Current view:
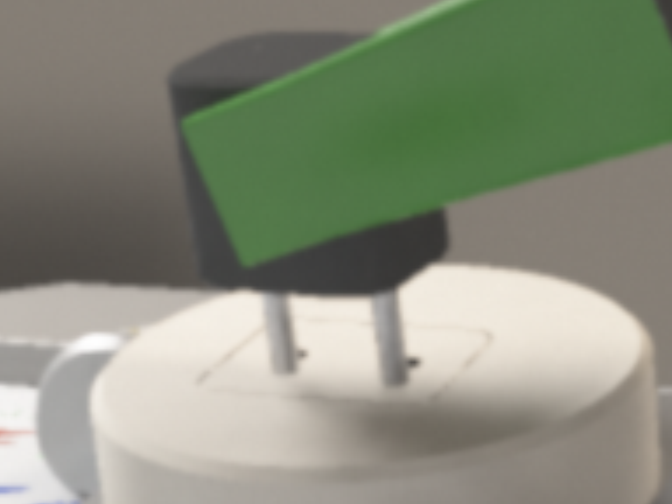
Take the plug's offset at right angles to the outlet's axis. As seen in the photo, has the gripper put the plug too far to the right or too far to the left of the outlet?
It has put it too far to the left.

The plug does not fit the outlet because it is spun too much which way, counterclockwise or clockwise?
clockwise

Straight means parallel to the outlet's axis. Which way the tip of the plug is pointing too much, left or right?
It points too much to the right.

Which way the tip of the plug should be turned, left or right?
It should be turned to the left.

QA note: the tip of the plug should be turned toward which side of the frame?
Left

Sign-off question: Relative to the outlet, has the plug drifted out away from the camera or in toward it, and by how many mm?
In toward the camera, 14.5 mm

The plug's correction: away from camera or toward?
Away from the camera.

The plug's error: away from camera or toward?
Toward the camera.
